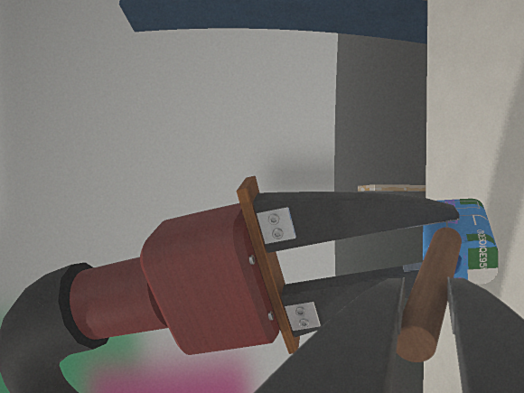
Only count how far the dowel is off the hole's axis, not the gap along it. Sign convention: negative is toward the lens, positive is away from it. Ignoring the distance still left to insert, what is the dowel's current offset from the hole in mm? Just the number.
-14.0

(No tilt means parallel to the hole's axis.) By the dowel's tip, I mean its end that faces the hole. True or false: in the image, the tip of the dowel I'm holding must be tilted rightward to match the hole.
False

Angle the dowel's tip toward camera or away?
toward

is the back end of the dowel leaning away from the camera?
no

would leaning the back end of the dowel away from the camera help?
yes
